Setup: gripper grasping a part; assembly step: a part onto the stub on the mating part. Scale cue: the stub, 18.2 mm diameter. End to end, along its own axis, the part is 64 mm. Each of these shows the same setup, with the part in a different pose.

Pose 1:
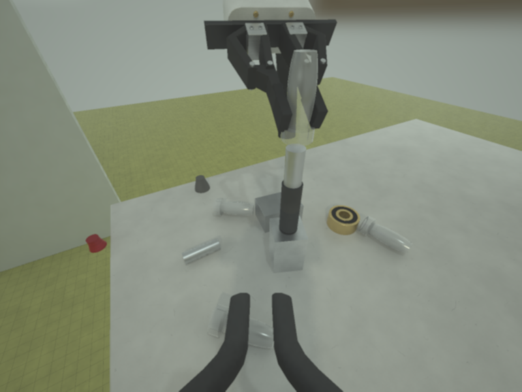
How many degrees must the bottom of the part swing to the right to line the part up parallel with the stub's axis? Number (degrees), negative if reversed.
0

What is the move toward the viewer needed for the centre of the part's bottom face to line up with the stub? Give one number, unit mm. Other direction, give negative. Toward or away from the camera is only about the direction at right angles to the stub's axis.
0.0

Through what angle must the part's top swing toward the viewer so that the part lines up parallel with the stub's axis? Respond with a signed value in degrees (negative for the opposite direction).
0

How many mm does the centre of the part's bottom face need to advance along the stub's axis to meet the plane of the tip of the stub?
8.2 mm

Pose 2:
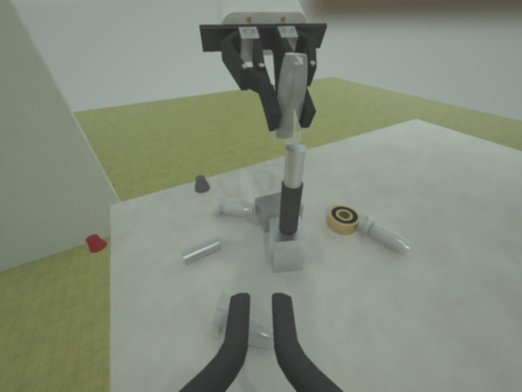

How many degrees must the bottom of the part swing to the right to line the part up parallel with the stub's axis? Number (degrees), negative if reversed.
3

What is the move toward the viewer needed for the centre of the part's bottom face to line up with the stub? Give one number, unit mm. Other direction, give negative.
8.1

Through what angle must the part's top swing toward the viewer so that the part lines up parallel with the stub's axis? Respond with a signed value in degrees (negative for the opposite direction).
0

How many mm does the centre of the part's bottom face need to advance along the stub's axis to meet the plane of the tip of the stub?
5.6 mm

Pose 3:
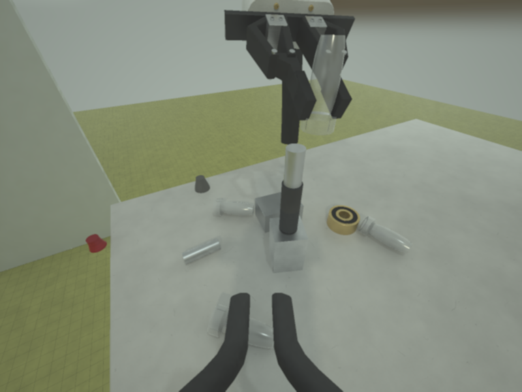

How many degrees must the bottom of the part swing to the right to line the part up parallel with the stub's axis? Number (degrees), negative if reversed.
1

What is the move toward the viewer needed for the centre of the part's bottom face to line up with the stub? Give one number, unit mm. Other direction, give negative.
4.3

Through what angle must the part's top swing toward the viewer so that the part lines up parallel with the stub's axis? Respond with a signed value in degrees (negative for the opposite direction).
3

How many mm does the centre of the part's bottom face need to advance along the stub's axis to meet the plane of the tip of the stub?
16.5 mm

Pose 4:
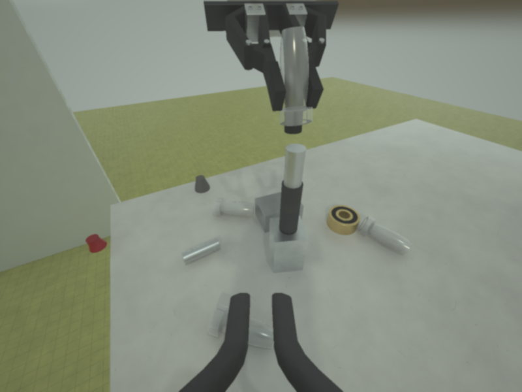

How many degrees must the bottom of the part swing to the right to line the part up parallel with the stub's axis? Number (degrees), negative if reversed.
-7

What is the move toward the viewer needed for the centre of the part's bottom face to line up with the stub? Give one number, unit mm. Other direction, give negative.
5.3

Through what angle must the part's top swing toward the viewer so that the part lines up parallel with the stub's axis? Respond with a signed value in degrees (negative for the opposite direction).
9

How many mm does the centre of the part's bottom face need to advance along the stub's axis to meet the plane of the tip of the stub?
21.0 mm

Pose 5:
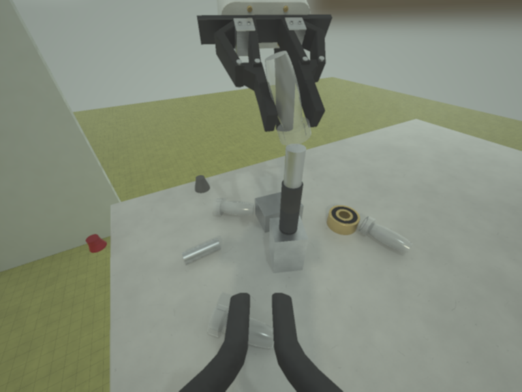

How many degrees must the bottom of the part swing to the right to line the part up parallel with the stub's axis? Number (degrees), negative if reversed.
-17

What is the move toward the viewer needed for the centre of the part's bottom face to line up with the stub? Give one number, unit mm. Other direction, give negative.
3.4

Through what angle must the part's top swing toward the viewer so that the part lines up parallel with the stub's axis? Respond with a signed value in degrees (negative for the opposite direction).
-7

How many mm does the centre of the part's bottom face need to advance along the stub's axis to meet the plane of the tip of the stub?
8.9 mm

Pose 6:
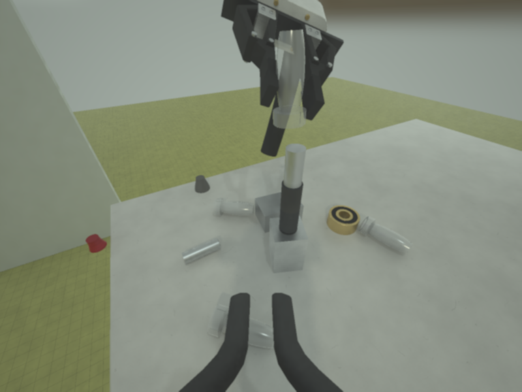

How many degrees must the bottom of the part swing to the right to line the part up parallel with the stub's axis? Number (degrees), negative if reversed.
-3

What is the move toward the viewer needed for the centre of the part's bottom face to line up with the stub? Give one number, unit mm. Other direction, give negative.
7.6

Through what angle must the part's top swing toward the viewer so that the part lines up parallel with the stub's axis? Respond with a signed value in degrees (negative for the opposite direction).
1

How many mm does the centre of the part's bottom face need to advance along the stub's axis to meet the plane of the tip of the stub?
19.3 mm

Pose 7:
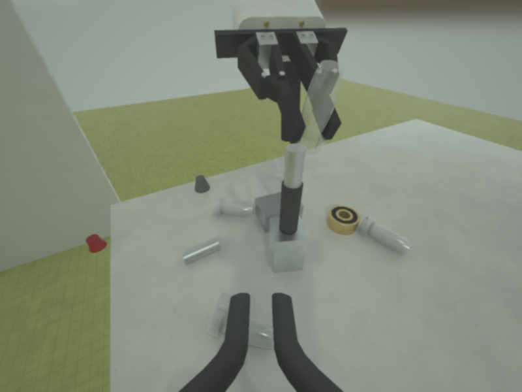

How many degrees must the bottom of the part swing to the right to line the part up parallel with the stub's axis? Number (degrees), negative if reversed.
9

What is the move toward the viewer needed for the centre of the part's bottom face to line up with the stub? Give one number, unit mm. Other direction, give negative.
-1.4

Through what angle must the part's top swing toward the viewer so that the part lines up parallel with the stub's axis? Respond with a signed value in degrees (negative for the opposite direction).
-15

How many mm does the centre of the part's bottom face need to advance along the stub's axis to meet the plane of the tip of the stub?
4.9 mm

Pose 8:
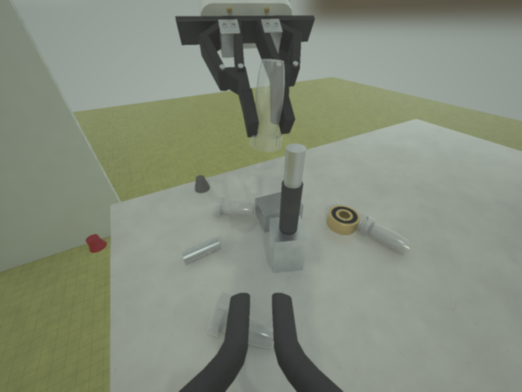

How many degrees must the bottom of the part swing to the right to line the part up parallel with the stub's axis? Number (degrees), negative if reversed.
4

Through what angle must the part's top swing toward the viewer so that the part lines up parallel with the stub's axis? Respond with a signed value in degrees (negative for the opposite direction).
2

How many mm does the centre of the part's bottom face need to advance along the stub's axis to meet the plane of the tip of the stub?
2.8 mm
